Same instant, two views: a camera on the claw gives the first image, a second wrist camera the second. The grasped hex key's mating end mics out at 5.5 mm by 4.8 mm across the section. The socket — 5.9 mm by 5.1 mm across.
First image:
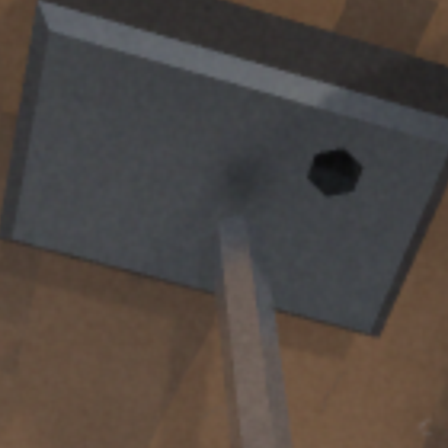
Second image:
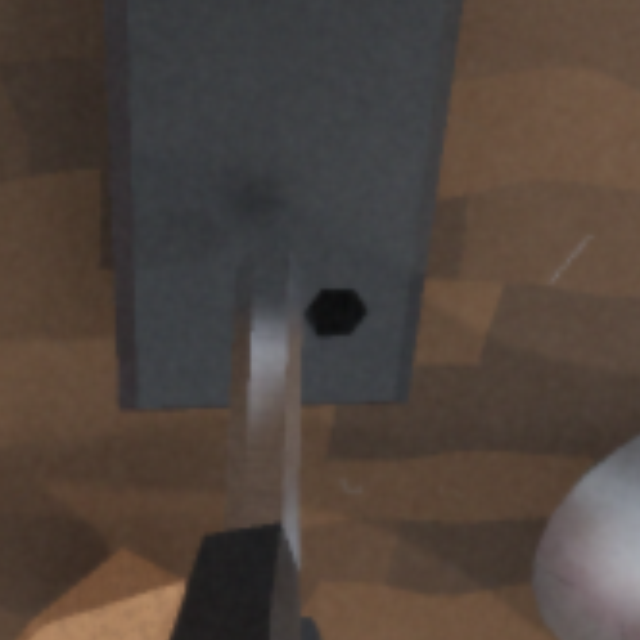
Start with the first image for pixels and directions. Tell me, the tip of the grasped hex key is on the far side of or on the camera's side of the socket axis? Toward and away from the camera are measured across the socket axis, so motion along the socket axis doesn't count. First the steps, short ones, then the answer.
The first image: tip at (236, 232), socket at (334, 172)
The second image: tip at (269, 267), socket at (335, 312)
Let g be the gap along the axis, d the offset away from the first image's camera, and s the offset to the right in the first image
s ≈ -9.7 mm
In the first image it looks 5.7 mm out along the axis: 0.5 g + 0.86 d + 0.06 s = 5.7
In the second image it looks -4.7 mm out along the axis: 0.6 g + 0.02 d + 0.8 s = -4.7
Solving: g = 5.0 mm, d = 4.4 mm
Answer: far side
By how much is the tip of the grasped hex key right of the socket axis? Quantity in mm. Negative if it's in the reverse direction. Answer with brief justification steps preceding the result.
Tip at (236, 232), socket at (334, 172)
Gap along the axis ≈ 4.9 mm
Pushed straight in, it lands at (238, 206)
Its miss has a component of 94.1 px left
Scale that way ≈ 9.71 px/mm
Offset = 94.1 / 9.71 = 9.7 mm
Answer: -9.7
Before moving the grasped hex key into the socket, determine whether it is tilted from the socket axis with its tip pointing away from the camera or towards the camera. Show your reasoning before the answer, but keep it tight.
If it were straight, the grasped hex key would be seen about 33° from end-on
It's seen about 41° from end-on
Its back end leans 41 - 33 = 8° away from the camera, so its tip points towards the camera
Answer: towards
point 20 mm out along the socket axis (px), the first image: (334, 287)
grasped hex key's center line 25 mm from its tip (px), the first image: (257, 417)
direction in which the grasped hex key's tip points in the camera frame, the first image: [-0.07, -0.81, 0.58]
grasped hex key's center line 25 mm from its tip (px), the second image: (261, 508)
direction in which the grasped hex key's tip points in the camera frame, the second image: [0.04, -0.85, 0.52]
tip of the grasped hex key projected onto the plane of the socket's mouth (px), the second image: (264, 233)
